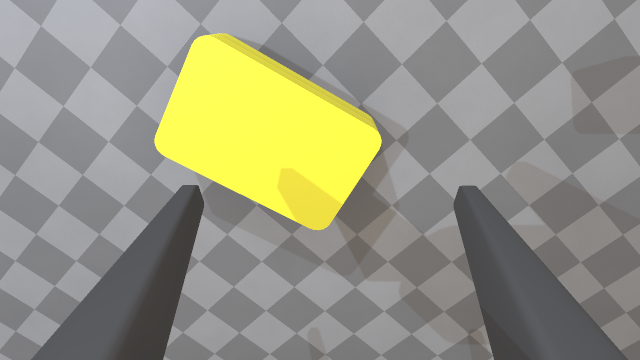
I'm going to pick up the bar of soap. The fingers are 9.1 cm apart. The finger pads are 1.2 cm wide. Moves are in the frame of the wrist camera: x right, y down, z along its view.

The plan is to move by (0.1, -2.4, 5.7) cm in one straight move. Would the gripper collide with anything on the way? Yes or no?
Yes

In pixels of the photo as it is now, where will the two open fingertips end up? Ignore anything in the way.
(239, 142) and (417, 142)

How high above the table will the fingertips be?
1.0 cm
